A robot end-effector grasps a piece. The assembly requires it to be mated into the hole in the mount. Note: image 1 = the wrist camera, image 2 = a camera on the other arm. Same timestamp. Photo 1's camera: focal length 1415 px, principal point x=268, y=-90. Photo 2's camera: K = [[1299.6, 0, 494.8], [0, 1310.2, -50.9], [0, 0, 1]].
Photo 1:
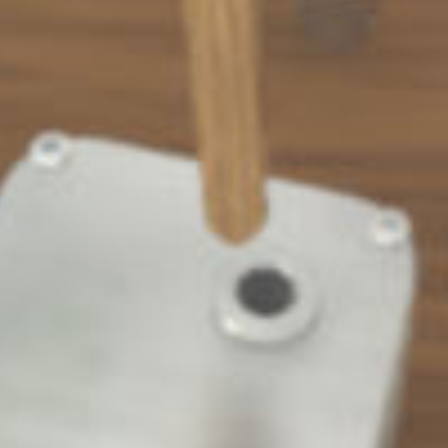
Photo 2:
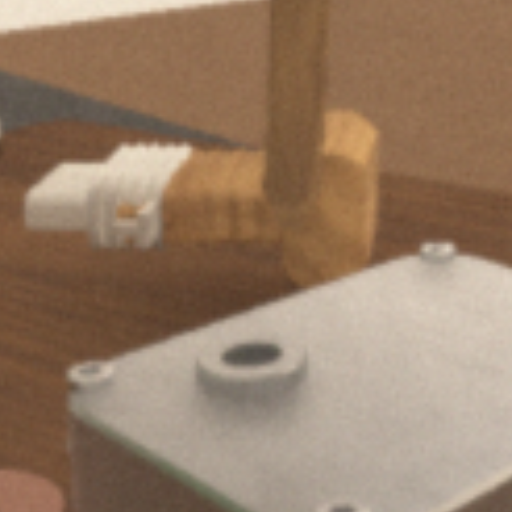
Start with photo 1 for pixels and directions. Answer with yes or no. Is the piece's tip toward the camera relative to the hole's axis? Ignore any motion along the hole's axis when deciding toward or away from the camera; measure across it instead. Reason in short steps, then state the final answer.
Photo 1: tip at x=237, y=235, hole at x=266, y=290
Photo 2: tip at x=290, y=224, hole at x=251, y=353
Let g be the gap along the axis, d the offset away from photo 1's camera, and s the offset to the right in photo 1
s ≈ -3.9 mm
In photo 1 it looks 6.6 mm out along the axis: 0.57 g + 0.82 d + 0.01 s = 6.6
In photo 2 it looks 16.7 mm out along the axis: 0.92 g - 0.31 d + 0.25 s = 16.7
Solving: g = 17.8 mm, d = -4.3 mm
Answer: Yes
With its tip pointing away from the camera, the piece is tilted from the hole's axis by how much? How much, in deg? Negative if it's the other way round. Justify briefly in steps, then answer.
If it were straight, the piece would be seen about 37° from end-on
It's seen about 34° from end-on
Its back end leans 37 - 34 = 3° toward the camera, so its tip points away from the camera
Answer: 3
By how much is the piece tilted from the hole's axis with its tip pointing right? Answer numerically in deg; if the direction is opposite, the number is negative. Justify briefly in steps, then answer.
Tip at x=237, y=235
30 mm back along its center line: x=227, y=83
If it were straight, that would be at x=237, y=73
The difference has a component of 9.7 px left
At about 8.81 px/mm, that's 9.7 / 8.81 = 1.1 mm
Its back end leans asin(1.1 / 30) = 2° that way, so its tip points right
Answer: 2
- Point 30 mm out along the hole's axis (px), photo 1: x=269, y=147
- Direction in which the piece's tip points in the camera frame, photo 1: [0.02, 0.73, 0.68]
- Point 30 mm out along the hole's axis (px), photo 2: x=247, y=142
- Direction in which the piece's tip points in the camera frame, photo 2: [-0.06, 0.99, 0.09]
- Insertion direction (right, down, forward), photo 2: [0.00, 0.99, 0.11]
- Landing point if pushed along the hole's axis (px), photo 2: x=292, y=347
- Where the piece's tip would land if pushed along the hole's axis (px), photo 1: x=237, y=316
